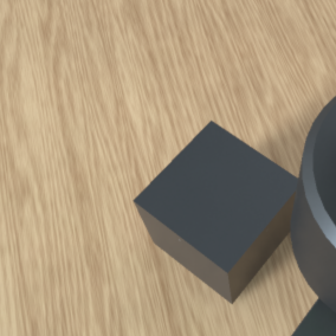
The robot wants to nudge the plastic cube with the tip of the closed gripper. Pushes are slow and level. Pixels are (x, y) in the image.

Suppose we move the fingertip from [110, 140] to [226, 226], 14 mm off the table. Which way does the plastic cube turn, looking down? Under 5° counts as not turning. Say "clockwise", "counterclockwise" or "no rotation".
no rotation
